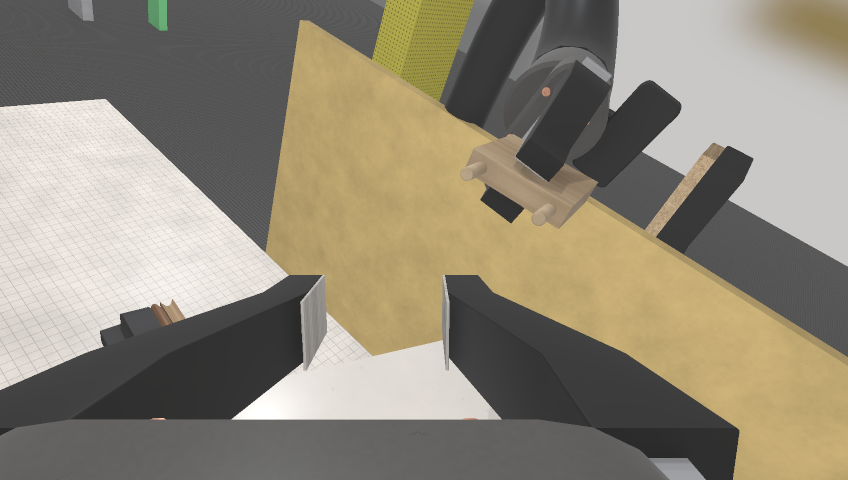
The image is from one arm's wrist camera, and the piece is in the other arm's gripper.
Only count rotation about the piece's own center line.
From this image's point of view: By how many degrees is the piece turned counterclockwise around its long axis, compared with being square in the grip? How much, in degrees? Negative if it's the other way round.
12
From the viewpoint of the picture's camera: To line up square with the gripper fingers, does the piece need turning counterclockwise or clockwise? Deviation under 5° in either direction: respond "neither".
clockwise
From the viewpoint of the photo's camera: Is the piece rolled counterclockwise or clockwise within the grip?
counterclockwise
